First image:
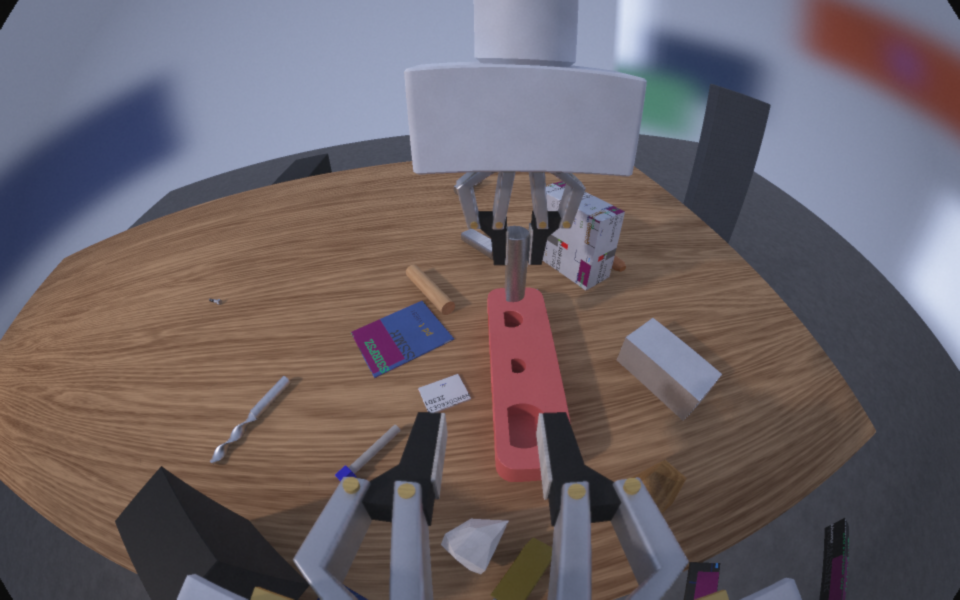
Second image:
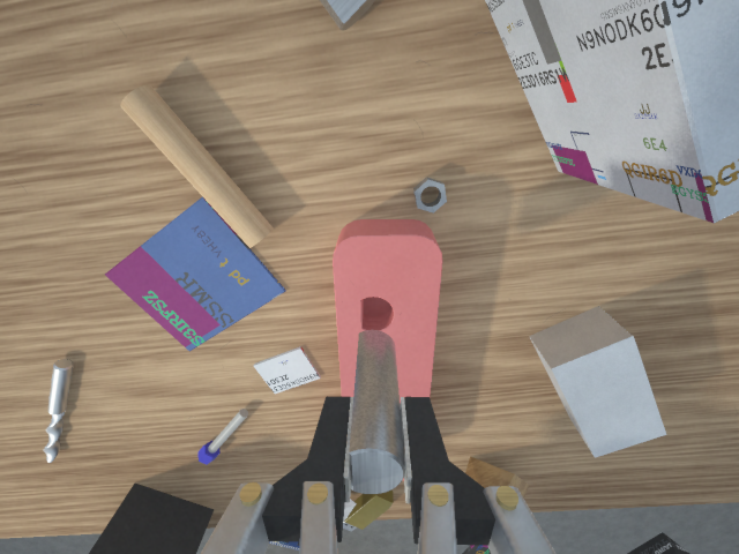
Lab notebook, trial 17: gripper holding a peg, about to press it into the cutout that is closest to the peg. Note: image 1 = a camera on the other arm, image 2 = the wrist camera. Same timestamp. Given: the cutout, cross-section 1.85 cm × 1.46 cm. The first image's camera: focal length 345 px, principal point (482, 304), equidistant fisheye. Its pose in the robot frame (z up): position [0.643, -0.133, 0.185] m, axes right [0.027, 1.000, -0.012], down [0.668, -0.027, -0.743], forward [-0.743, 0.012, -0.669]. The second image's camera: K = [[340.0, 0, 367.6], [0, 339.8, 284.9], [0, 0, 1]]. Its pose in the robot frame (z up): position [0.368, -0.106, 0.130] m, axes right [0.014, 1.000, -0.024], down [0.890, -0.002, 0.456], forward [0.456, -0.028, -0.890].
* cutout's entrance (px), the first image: (511, 318)
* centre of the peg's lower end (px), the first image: (512, 294)
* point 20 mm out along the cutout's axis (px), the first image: (512, 299)
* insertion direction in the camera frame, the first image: [0.01, 0.74, 0.67]
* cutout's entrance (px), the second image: (373, 314)
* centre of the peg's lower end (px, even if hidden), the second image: (372, 347)
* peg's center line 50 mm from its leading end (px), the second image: (370, 465)
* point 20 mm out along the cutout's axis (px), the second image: (373, 341)
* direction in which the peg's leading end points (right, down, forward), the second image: [0.02, -0.46, 0.89]
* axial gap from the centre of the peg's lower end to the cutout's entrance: 24 mm
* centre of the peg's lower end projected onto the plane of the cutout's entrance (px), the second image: (373, 314)
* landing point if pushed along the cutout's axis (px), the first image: (510, 318)
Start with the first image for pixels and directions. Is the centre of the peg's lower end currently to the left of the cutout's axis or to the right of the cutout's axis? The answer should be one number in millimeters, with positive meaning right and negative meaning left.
0
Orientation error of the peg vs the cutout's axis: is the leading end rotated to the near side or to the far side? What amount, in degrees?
0 deg
